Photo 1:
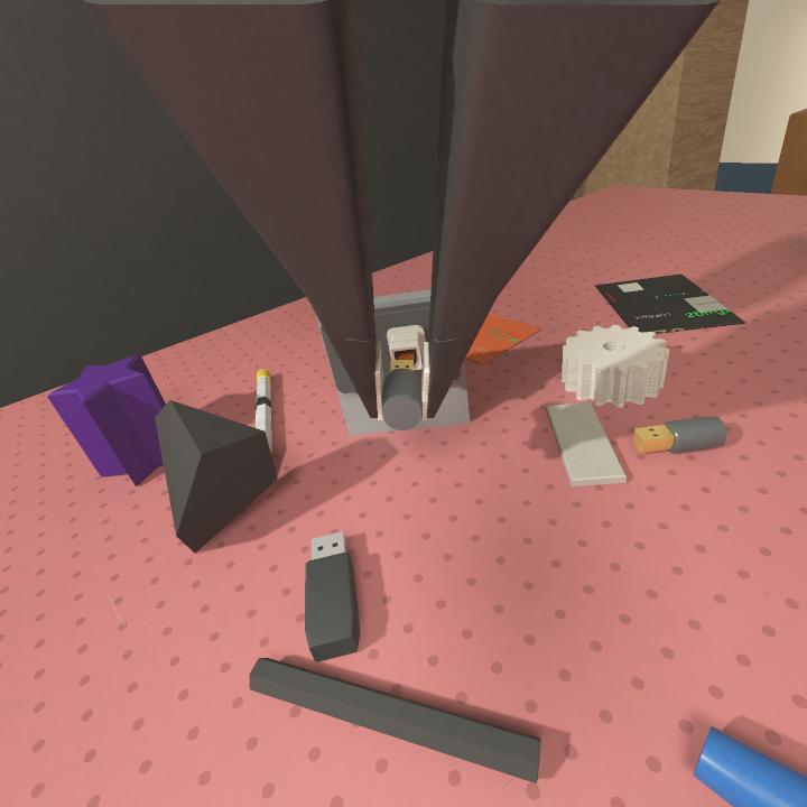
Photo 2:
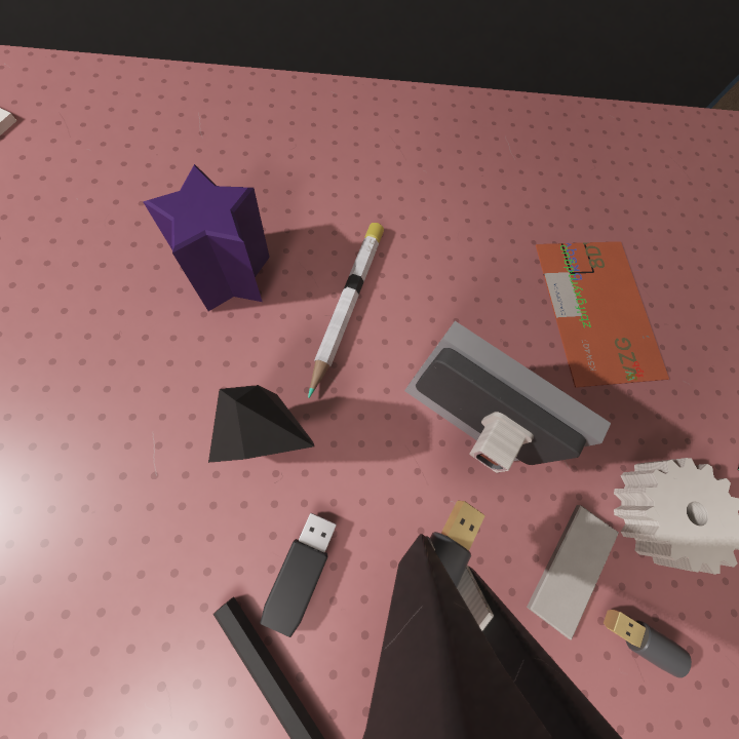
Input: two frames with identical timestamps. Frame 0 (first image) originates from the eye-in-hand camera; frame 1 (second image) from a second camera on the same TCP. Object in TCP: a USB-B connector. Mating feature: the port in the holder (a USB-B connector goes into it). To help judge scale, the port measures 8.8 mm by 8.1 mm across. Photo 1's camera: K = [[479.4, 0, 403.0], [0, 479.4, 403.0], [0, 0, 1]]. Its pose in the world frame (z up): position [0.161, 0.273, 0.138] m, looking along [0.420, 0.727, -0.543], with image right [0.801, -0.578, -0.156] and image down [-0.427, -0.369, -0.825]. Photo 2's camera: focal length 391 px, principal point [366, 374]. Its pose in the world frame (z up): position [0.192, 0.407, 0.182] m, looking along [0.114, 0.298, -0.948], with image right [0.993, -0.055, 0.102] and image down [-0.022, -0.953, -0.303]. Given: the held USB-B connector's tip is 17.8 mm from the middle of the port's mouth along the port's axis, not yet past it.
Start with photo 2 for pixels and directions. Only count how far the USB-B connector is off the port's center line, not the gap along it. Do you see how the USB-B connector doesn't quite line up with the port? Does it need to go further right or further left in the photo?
It needs to go further left.
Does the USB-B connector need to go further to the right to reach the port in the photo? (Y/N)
N
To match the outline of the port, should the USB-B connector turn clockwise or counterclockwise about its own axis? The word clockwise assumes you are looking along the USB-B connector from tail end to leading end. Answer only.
counterclockwise
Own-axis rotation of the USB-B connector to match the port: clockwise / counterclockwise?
counterclockwise
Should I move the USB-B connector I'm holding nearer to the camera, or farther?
I should move it farther.
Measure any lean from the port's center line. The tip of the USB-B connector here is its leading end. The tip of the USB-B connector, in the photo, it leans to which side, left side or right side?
left
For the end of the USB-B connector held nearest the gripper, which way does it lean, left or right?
right
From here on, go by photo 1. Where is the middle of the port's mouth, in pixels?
[406, 359]
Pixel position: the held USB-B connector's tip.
[402, 368]
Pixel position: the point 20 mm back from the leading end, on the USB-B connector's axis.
[402, 396]
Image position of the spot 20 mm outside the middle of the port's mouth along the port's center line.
[404, 385]
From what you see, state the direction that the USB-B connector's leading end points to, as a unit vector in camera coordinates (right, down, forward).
[0.00, -0.51, 0.86]
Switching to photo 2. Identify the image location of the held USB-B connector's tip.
[469, 507]
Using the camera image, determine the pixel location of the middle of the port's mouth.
[488, 461]
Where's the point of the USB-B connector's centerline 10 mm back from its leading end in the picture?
[455, 536]
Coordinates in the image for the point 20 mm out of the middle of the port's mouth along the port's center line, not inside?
[459, 512]
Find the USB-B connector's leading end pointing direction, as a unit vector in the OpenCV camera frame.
[0.52, -0.77, 0.36]
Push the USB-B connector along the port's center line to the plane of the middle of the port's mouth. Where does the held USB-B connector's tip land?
[495, 460]
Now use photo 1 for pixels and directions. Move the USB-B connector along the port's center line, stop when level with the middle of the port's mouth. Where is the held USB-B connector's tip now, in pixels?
[403, 346]
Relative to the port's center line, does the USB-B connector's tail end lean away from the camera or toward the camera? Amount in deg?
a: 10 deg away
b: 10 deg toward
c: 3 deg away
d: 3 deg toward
d
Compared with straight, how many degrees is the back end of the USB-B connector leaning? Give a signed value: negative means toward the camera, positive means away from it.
-3°
